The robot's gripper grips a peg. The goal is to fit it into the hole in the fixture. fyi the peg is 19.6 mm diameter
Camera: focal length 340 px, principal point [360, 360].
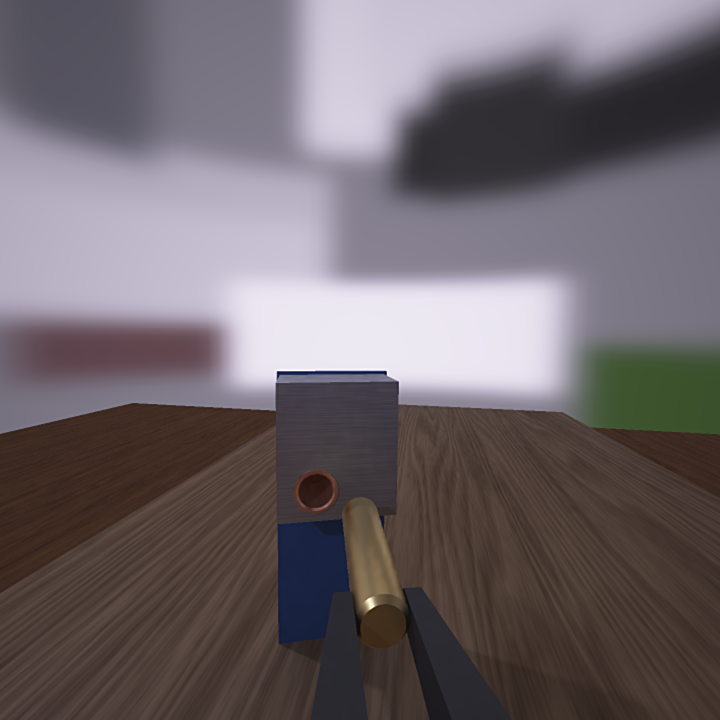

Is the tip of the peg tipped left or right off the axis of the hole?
right
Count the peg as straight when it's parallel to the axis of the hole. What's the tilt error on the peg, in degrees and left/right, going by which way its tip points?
3.3° right
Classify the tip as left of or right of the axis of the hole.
right
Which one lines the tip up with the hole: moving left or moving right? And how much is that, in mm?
left, 21.7 mm
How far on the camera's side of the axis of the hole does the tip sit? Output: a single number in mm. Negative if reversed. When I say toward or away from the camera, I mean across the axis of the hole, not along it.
-10.5
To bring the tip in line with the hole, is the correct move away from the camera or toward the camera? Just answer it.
toward
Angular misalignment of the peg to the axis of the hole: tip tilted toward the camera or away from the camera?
away
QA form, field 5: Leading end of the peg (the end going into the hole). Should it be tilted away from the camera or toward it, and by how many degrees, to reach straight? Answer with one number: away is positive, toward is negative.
-1.7°
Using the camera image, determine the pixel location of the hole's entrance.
[315, 492]
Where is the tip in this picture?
[359, 512]
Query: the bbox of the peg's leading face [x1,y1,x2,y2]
[345, 499, 373, 526]
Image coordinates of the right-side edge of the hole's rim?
[333, 487]
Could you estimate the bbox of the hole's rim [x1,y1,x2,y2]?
[298, 474, 333, 509]
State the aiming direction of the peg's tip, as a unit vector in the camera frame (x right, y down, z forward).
[-0.11, -0.06, 0.99]
